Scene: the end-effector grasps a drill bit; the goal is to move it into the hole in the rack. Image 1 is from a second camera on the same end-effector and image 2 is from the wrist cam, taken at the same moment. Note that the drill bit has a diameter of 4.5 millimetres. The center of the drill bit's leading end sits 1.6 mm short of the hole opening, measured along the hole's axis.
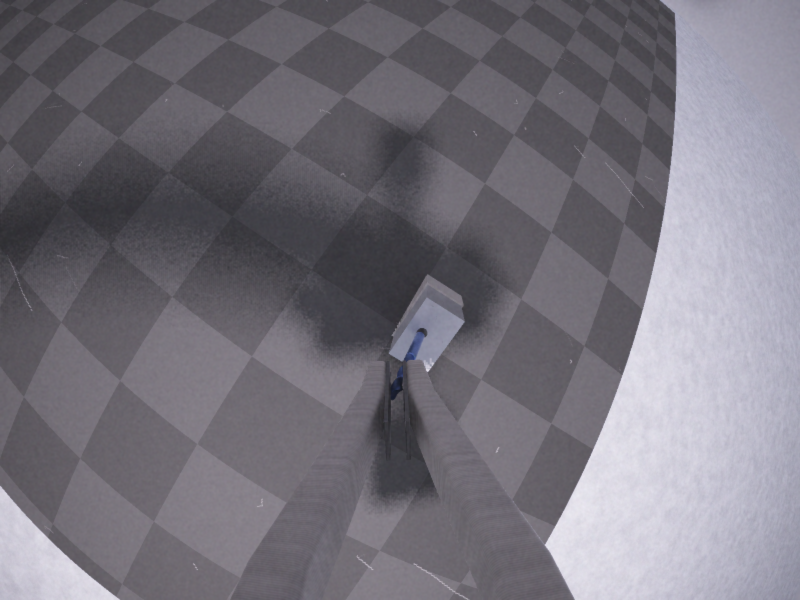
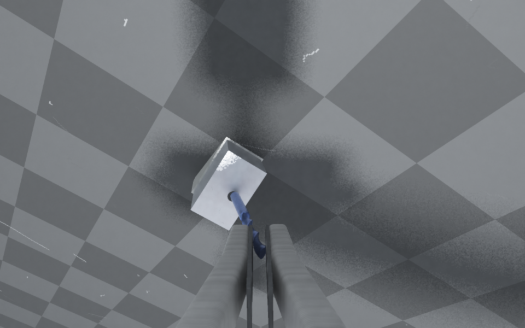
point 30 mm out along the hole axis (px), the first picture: [419, 359]

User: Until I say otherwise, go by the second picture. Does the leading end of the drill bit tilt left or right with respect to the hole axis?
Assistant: left

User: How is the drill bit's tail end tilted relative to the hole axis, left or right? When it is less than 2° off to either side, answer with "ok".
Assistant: right
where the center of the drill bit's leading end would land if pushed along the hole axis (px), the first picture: [420, 334]
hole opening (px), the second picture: [232, 196]
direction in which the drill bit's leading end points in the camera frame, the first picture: [0.21, -0.27, 0.94]
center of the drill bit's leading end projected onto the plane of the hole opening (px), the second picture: [234, 194]

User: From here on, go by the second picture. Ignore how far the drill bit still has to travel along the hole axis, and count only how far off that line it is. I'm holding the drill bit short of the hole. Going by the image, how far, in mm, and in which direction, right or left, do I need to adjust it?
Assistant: 1.0 mm, left

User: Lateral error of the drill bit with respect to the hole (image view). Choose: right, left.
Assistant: Right
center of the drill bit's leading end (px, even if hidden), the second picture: [234, 196]
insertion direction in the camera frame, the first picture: [0.09, -0.27, 0.96]
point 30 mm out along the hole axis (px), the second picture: [235, 222]
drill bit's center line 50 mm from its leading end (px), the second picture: [258, 244]
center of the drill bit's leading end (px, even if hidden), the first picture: [420, 335]
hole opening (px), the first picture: [422, 333]
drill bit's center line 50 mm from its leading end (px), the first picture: [397, 386]
